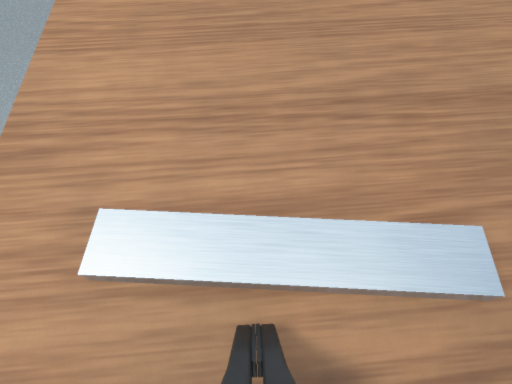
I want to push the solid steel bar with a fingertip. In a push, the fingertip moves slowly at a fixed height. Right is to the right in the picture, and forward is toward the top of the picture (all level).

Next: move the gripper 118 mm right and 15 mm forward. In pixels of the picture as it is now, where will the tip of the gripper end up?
(499, 296)

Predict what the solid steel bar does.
It slides along with almost no turn.
